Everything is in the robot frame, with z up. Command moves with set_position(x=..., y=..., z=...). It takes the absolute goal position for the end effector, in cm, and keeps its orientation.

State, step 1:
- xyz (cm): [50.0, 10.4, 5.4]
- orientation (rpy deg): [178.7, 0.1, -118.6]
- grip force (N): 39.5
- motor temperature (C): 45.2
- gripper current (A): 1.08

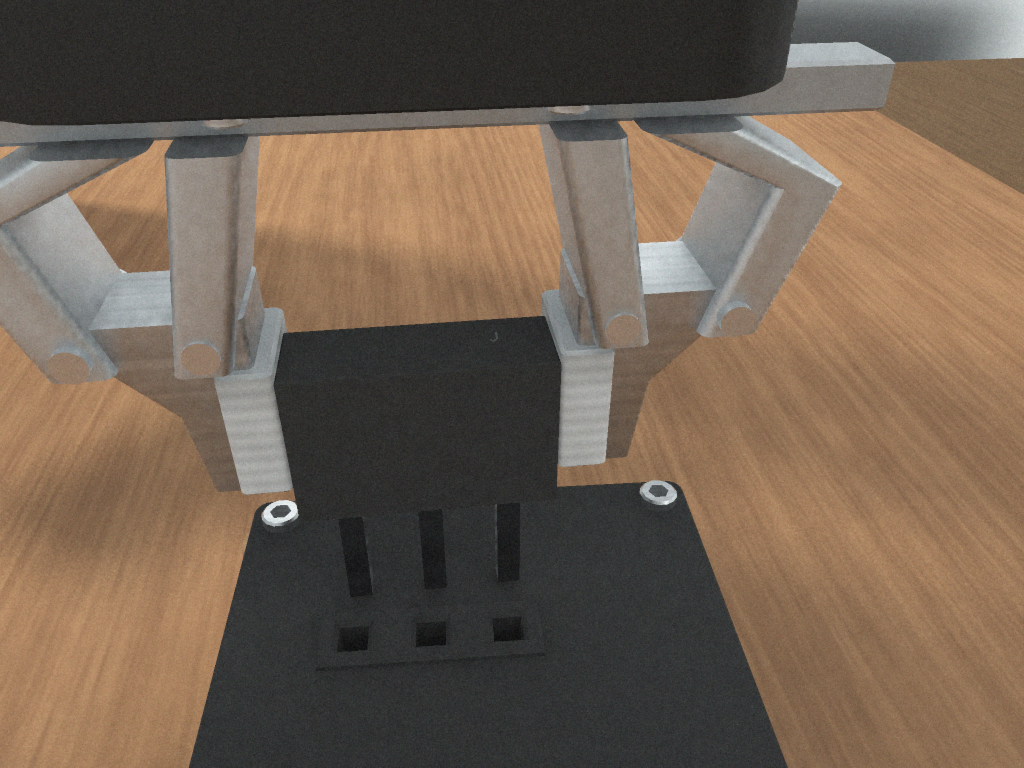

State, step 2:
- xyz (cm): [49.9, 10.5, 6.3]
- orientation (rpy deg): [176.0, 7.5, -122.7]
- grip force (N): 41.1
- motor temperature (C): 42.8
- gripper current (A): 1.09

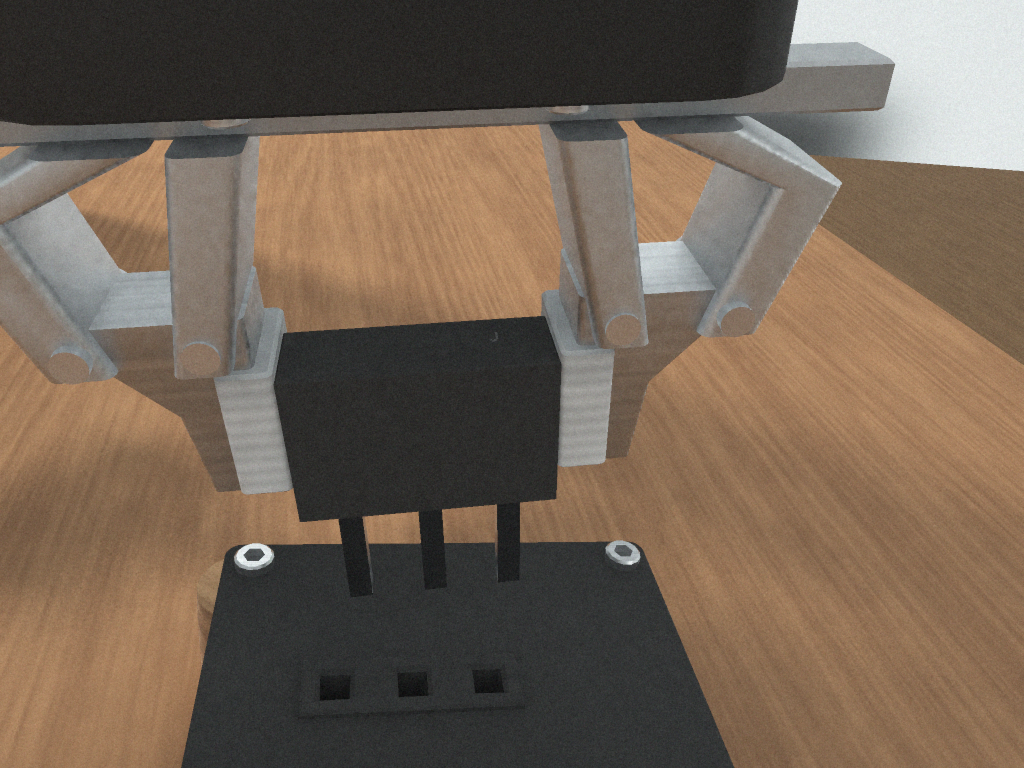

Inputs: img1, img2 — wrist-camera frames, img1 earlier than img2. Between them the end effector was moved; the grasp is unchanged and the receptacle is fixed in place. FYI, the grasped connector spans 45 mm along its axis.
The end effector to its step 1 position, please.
set_position(x=50.0, y=10.4, z=5.4)

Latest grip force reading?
41.1 N
